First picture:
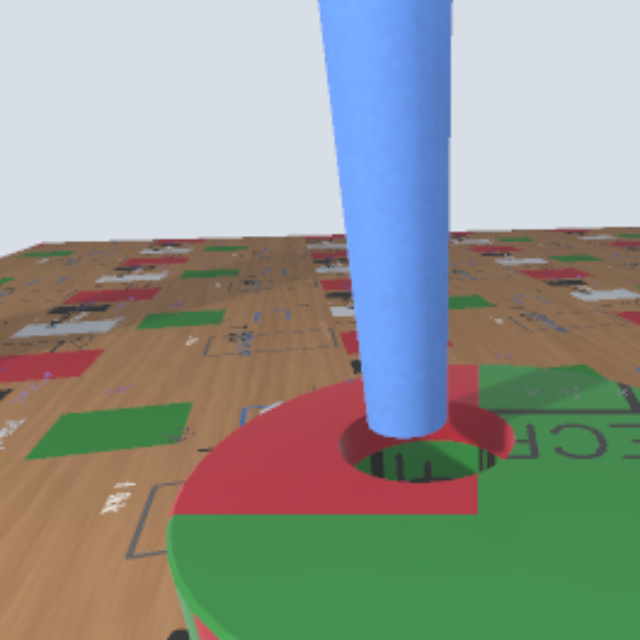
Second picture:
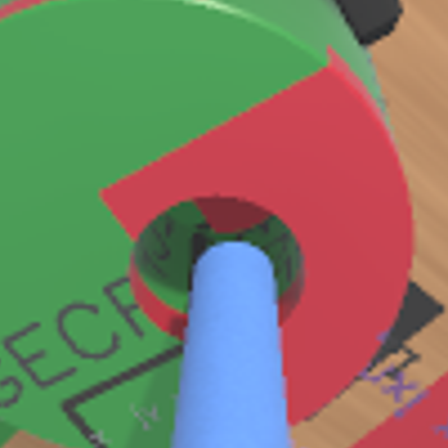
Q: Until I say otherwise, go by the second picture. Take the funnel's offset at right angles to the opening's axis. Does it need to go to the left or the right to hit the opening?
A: left
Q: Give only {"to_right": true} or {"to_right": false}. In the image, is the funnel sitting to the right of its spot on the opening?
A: {"to_right": true}
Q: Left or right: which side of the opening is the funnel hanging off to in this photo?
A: right
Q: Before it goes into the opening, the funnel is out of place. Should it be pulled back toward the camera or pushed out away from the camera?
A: Pushed out
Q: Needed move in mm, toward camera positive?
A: -1 mm
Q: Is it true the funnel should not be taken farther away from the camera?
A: No
